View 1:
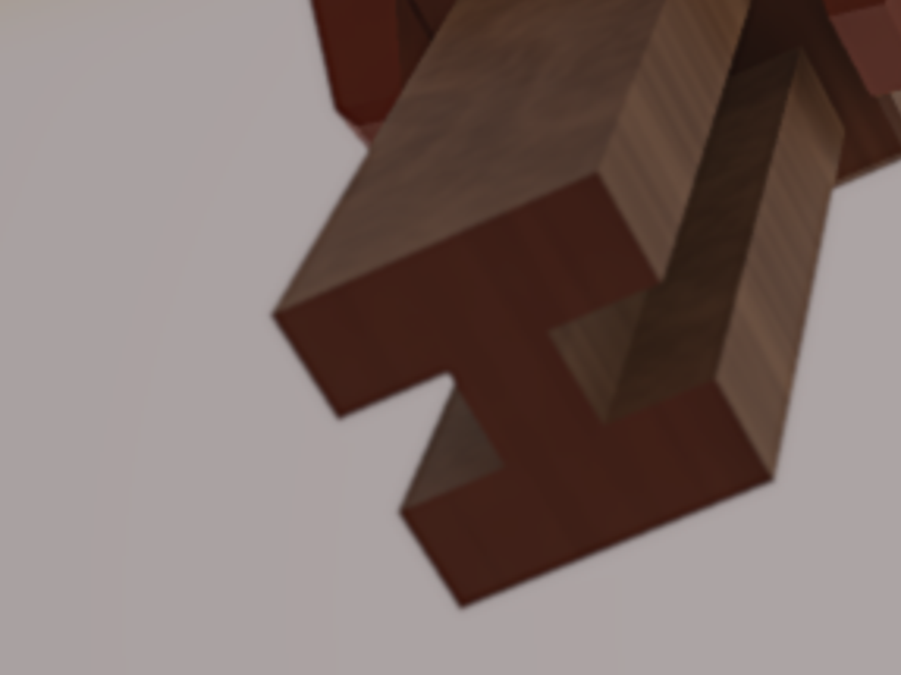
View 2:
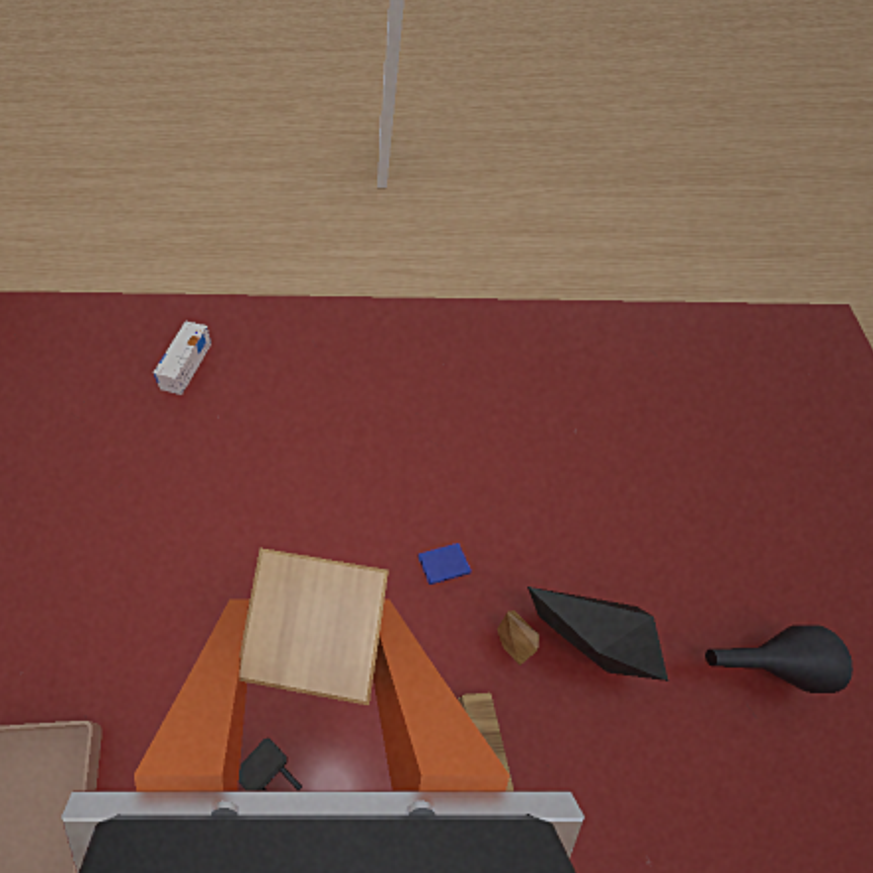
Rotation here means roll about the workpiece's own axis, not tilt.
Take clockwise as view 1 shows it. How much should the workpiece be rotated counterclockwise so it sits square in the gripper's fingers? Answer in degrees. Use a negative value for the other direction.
-10

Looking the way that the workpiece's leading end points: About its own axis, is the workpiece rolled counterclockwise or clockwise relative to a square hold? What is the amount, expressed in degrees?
10° clockwise

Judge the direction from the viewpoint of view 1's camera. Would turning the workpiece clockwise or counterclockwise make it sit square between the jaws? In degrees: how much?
10° clockwise

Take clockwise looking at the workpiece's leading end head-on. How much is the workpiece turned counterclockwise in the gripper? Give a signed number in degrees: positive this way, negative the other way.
10
